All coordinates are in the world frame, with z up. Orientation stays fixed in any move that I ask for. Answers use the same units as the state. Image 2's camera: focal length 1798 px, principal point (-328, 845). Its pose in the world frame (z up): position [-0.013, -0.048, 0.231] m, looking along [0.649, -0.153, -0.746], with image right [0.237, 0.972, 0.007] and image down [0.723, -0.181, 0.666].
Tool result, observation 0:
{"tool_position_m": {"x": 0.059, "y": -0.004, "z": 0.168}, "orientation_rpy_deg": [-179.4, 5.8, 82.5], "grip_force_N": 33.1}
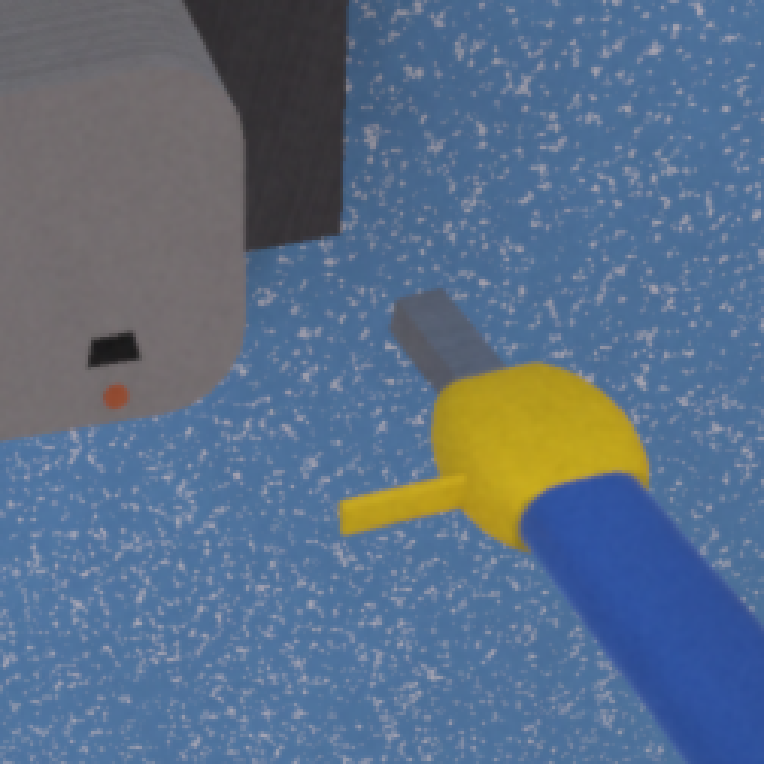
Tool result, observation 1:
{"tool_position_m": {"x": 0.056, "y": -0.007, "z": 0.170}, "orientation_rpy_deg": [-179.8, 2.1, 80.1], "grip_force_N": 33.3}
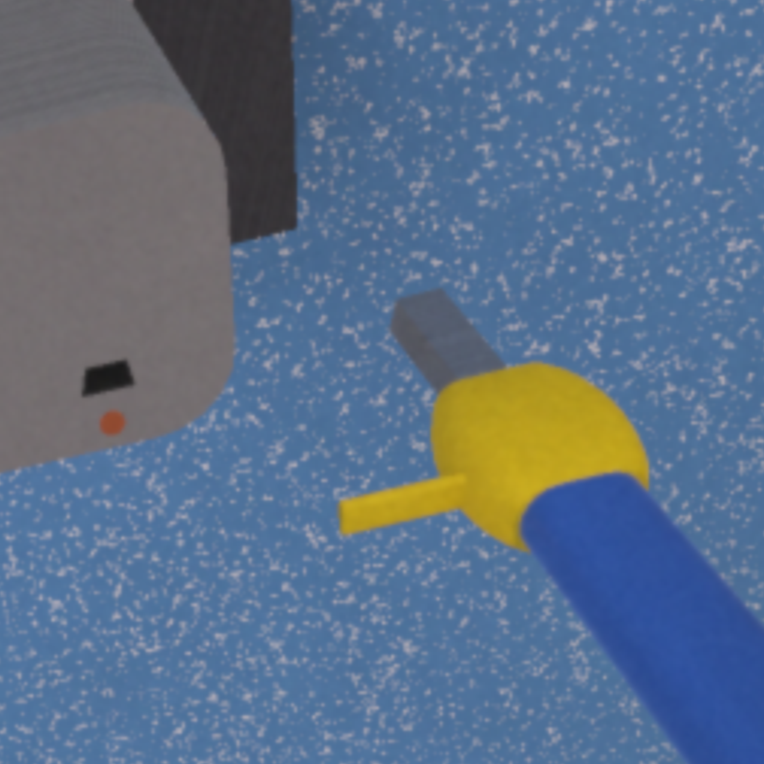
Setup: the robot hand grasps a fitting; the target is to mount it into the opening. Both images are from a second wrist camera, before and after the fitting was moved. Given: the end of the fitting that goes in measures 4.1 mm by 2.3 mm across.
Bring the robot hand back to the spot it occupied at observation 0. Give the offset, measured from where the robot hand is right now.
{"x": 0.003, "y": 0.003, "z": -0.002}
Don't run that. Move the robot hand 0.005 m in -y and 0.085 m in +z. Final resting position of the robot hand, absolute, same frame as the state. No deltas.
{"x": 0.056, "y": -0.012, "z": 0.255}
